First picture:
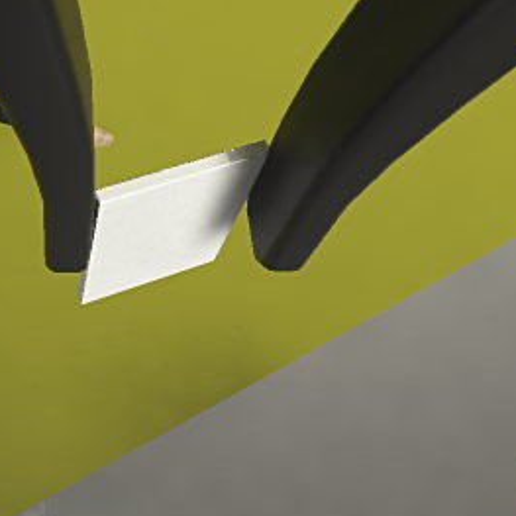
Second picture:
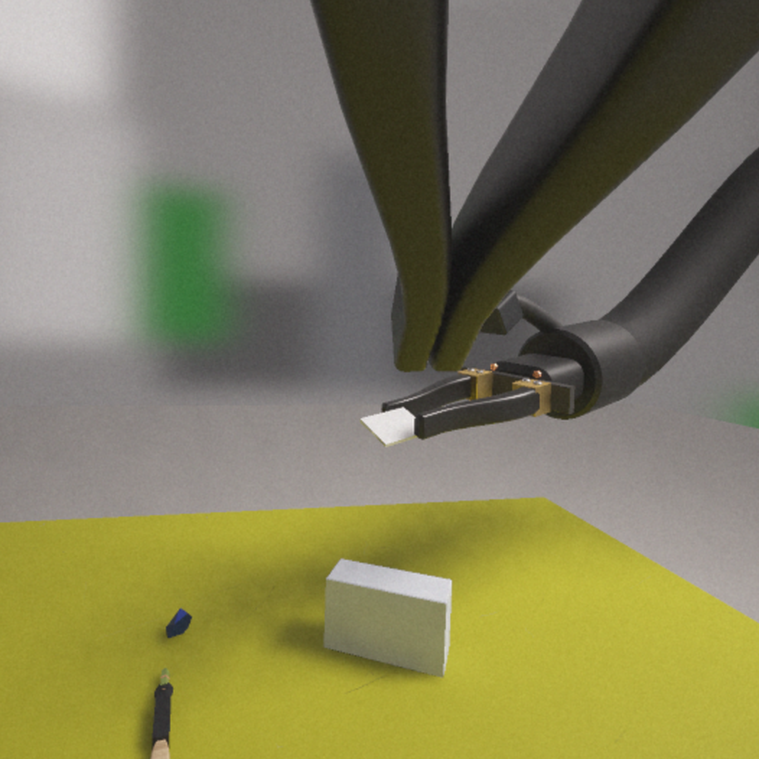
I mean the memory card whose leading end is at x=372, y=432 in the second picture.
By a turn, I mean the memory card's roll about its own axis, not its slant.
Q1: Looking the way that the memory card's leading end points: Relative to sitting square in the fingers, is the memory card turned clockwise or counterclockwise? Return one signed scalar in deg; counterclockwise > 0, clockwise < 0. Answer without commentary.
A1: 20
